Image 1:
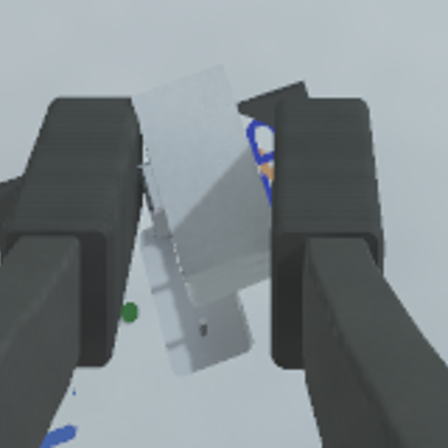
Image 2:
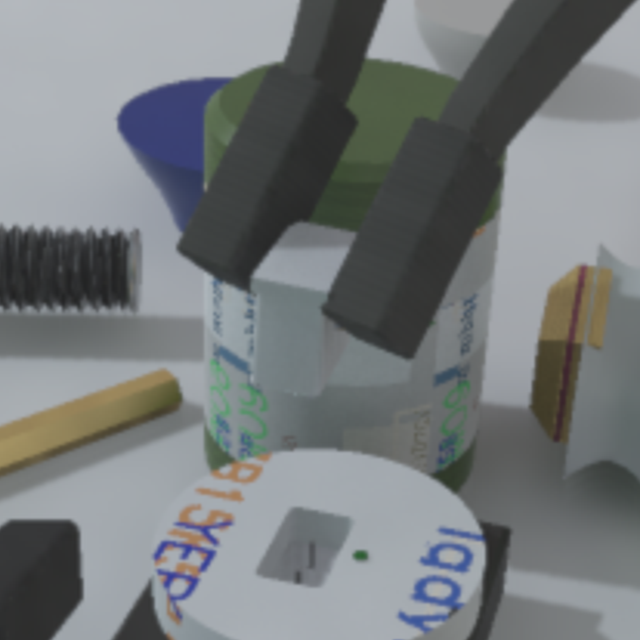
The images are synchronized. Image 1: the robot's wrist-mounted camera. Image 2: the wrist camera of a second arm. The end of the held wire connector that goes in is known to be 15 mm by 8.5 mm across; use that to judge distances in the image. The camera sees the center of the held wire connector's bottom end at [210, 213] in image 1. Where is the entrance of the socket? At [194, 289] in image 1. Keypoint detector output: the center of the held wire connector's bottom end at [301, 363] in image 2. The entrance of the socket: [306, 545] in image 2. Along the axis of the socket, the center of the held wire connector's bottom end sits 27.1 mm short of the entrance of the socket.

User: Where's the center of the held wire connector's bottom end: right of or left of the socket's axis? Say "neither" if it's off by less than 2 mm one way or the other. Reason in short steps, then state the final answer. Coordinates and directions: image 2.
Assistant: Lower end at [301, 363], socket at [306, 545]
Gap along the axis ≈ 27.1 mm
Pushed straight in, it lands at [294, 537]
Its miss has a component of 11.8 px left
Scale that way ≈ 7.68 px/mm
Offset = 11.8 / 7.68 = 1.5 mm
Answer: neither
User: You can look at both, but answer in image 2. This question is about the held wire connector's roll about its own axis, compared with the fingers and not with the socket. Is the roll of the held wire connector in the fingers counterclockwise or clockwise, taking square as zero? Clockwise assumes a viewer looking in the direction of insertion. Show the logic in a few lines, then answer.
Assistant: Across its lower end, its midline runs from [268, 356] to [334, 369]
Square in the fingers, that would run from [273, 350] to [329, 375]
So it's rolled about 20° counterclockwise
Answer: counterclockwise
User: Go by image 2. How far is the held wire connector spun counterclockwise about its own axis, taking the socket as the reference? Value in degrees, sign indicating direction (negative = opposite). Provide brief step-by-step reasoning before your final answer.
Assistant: Across its lower end, its midline runs from [268, 356] to [334, 369]
Matched to the socket, that would run from [268, 355] to [334, 370]
So it's rolled about 1° counterclockwise
Answer: +1
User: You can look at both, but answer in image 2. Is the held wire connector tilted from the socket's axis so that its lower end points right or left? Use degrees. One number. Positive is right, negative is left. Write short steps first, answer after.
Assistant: Lower end at [301, 363]
10 mm back along its center line: [307, 291]
If it were straight, that would be at [304, 291]
The difference has a component of 3.1 px right
At about 8.42 px/mm, that's 3.1 / 8.42 = 0.4 mm
Its top leans asin(0.4 / 10) = 2° that way, so its lower end points left
Answer: -2
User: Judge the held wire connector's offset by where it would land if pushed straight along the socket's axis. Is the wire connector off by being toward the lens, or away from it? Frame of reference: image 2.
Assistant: Away from the lens, 1.7 mm.
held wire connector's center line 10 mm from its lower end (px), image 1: [206, 182]
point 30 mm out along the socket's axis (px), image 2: [314, 349]
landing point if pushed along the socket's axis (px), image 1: [214, 294]
